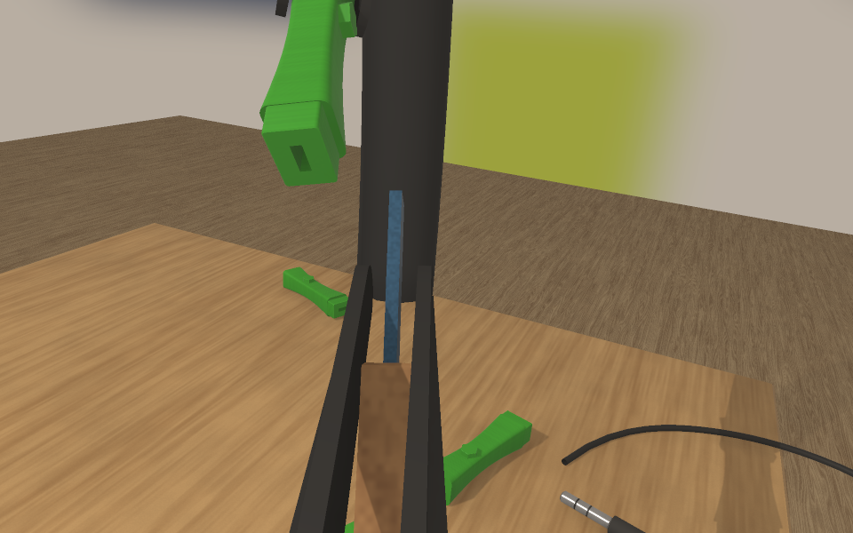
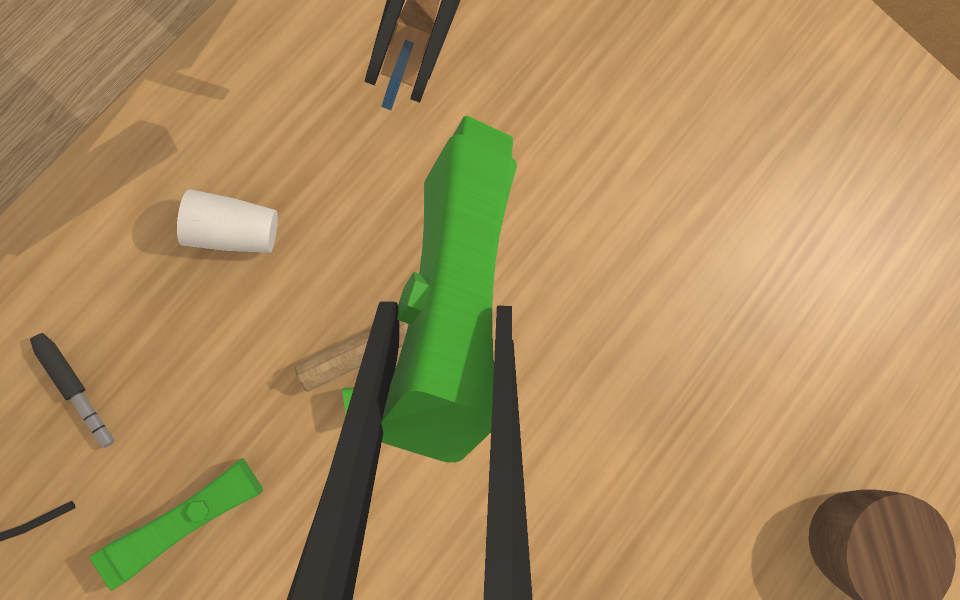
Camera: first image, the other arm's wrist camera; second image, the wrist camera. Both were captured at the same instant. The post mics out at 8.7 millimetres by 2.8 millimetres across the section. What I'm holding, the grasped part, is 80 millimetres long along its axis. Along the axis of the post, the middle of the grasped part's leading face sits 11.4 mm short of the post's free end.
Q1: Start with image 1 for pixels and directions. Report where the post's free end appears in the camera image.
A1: (397, 197)
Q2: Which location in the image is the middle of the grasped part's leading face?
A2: (300, 158)
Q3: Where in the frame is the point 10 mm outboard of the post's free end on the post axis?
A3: (398, 158)
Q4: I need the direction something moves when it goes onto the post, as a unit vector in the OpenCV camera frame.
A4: [-0.02, 0.96, -0.29]
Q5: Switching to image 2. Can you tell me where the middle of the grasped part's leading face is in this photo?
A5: (472, 153)
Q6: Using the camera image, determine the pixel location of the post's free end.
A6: (391, 93)
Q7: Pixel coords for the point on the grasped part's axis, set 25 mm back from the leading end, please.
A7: (463, 221)
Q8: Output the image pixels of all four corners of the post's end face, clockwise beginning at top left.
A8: (391, 75), (401, 79), (391, 110), (381, 106)
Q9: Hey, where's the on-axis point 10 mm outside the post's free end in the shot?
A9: (386, 105)
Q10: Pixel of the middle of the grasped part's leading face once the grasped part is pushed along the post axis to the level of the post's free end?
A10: (473, 138)
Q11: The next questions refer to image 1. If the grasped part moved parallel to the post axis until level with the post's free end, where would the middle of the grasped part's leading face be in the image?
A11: (297, 202)
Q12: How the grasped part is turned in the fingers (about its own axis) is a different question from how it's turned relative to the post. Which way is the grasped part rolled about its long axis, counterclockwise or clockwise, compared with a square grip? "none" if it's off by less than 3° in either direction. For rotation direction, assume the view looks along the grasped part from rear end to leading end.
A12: Clockwise
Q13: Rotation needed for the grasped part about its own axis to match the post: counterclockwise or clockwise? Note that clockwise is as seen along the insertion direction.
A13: Counterclockwise
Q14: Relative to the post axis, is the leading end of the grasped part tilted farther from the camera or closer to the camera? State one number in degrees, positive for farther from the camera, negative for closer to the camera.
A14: -16.8
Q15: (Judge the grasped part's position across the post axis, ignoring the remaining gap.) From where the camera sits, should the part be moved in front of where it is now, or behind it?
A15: in front
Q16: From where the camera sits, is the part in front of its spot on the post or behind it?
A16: behind
